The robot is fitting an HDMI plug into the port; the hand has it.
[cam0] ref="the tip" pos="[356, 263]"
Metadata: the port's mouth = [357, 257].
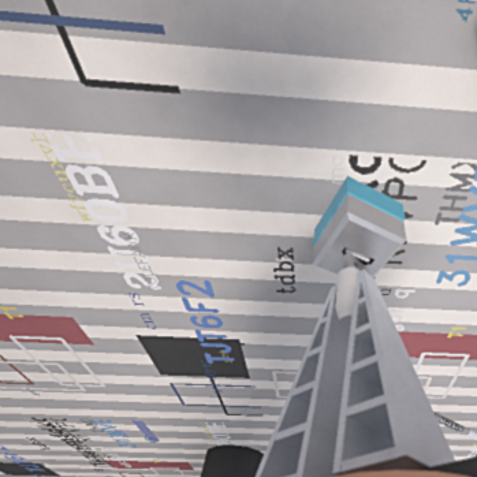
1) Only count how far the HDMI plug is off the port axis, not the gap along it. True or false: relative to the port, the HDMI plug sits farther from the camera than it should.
True
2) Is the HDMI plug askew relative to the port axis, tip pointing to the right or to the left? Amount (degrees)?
1° right
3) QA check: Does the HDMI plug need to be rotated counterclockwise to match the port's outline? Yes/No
Yes
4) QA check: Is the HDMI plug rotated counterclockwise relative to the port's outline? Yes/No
No
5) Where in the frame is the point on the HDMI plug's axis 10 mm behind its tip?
[355, 281]
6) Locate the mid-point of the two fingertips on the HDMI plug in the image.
[352, 283]
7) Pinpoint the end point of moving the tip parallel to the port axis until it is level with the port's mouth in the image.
[356, 261]
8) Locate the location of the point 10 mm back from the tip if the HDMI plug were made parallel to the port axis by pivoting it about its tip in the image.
[356, 280]
